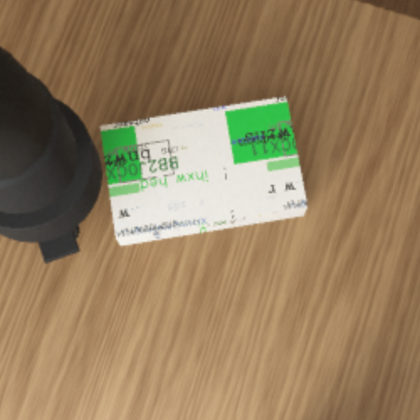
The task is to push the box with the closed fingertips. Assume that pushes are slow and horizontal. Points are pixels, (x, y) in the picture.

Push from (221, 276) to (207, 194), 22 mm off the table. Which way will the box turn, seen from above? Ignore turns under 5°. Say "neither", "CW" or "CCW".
neither

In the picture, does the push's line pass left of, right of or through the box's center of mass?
Through it

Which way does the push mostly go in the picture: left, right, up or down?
up
